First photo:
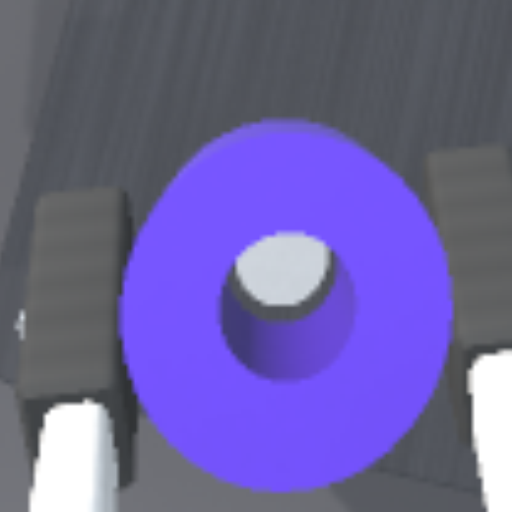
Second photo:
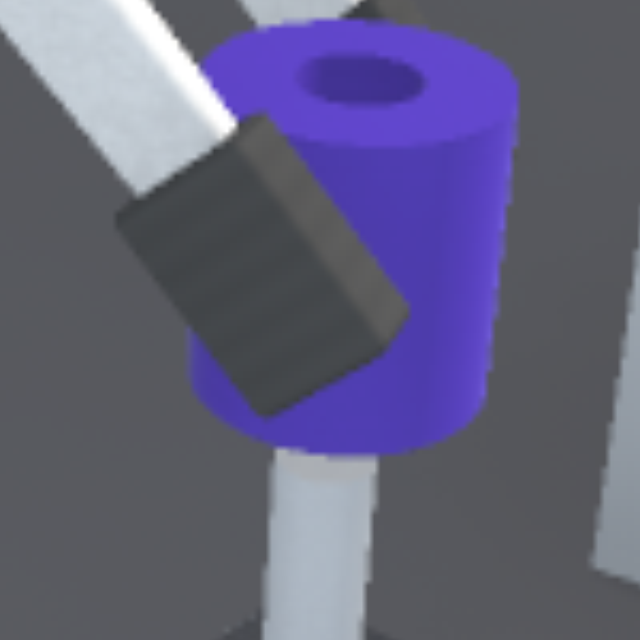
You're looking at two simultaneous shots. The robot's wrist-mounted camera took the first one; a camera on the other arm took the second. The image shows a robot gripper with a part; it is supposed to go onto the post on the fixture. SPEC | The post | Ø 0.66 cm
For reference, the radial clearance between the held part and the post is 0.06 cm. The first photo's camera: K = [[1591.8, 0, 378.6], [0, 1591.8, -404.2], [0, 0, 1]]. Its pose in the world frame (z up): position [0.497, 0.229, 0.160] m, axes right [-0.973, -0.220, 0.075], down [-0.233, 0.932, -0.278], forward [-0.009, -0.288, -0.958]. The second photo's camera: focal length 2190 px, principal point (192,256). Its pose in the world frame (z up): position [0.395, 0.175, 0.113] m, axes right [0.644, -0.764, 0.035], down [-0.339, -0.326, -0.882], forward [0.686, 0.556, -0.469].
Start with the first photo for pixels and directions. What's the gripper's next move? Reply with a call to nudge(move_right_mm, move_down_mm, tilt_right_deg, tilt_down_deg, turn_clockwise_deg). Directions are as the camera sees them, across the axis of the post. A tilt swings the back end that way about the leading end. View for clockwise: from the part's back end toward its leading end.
nudge(0.1, 0.3, 0, 0, 0)
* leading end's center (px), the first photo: (282,261)
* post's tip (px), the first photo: (281,256)
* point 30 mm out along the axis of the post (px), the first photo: (291,323)
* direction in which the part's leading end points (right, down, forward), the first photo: [-0.07, 0.28, 0.96]
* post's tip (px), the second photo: (325,454)
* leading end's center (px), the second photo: (336,378)
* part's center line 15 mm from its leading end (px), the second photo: (353,163)
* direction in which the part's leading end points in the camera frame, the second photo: [-0.03, 0.88, 0.47]
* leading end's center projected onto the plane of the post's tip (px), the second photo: (330,455)
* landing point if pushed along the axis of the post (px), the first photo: (280,252)
